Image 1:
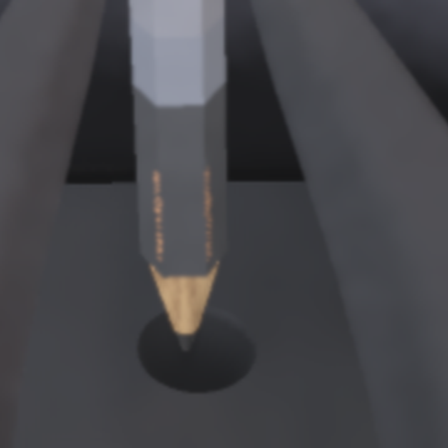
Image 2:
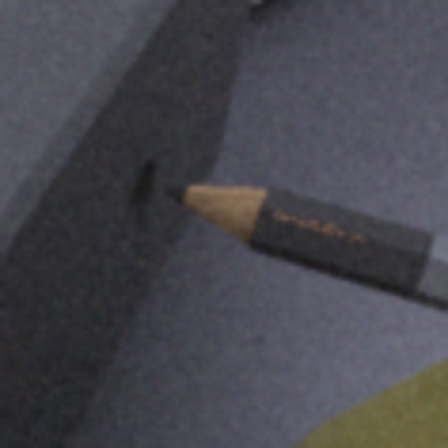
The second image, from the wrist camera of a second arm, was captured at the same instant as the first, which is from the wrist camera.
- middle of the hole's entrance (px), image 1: (197, 347)
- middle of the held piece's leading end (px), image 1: (186, 348)
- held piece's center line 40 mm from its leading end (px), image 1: (177, 41)
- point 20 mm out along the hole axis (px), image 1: (197, 206)
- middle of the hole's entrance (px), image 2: (137, 204)
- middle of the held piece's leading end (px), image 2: (163, 188)
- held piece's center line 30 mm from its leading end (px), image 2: (384, 256)
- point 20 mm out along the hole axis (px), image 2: (278, 249)
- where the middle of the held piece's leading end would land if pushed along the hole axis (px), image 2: (143, 182)
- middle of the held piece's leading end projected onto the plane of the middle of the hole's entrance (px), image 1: (186, 367)
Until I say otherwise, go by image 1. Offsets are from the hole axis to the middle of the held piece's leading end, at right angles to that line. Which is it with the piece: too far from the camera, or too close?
Too close to the camera, 3.1 mm.
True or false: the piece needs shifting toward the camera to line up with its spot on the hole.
False
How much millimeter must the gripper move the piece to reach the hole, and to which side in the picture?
1.2 mm to the right
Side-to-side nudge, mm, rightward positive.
1.2 mm
